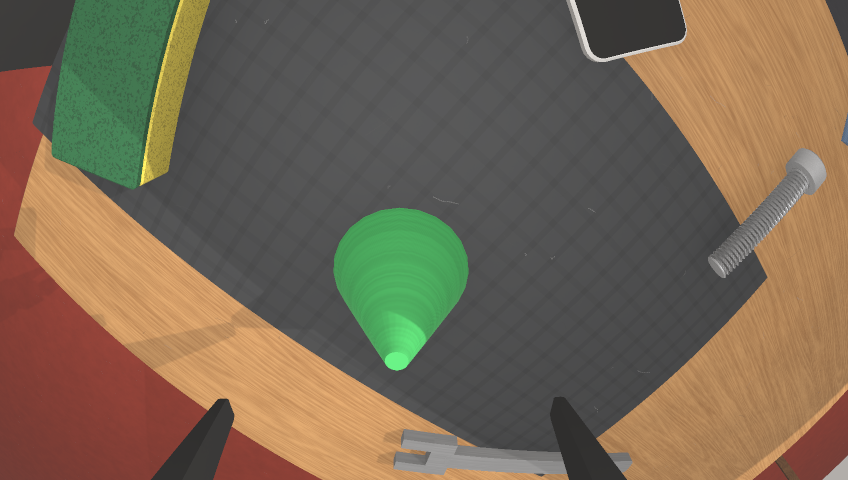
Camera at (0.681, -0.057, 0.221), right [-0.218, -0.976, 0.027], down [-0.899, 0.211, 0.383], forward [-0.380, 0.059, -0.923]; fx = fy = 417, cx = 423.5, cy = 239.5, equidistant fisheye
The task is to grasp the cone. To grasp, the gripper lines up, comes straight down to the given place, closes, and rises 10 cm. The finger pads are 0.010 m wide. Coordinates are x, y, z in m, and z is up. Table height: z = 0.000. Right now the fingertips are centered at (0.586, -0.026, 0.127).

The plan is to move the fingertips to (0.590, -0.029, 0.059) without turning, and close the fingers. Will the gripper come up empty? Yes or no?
Yes

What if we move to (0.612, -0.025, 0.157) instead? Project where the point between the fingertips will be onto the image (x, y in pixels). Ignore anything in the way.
(347, 433)
